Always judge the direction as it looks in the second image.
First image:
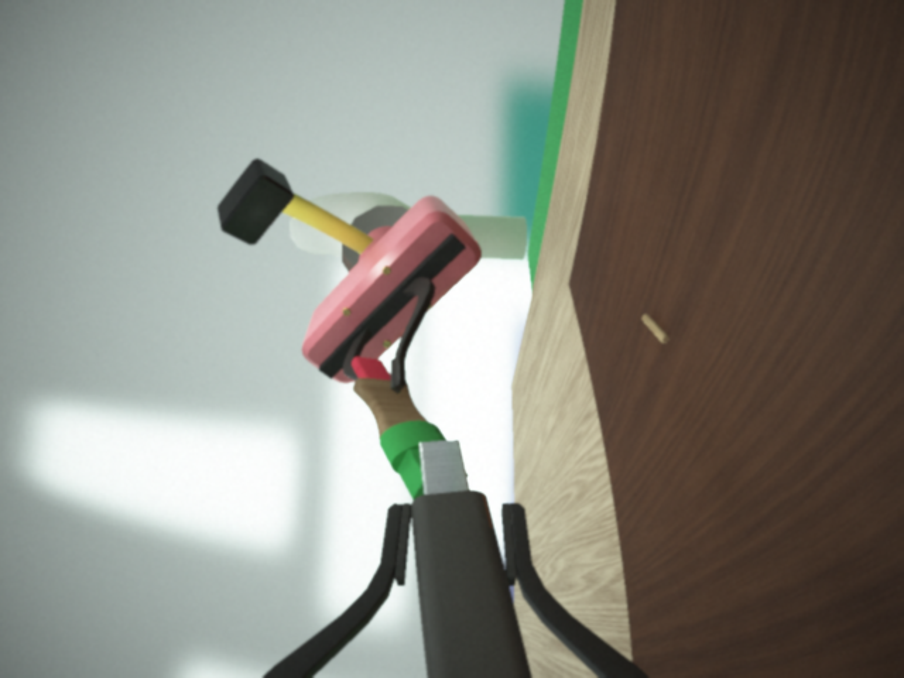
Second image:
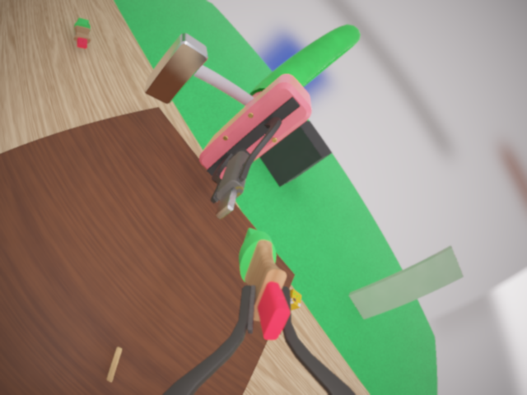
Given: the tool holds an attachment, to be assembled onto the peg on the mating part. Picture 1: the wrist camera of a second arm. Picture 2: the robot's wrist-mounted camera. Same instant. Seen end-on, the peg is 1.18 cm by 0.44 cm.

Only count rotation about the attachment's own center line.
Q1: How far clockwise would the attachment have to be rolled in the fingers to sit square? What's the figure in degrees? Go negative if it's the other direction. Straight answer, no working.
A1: -18

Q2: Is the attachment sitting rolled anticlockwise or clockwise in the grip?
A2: Clockwise
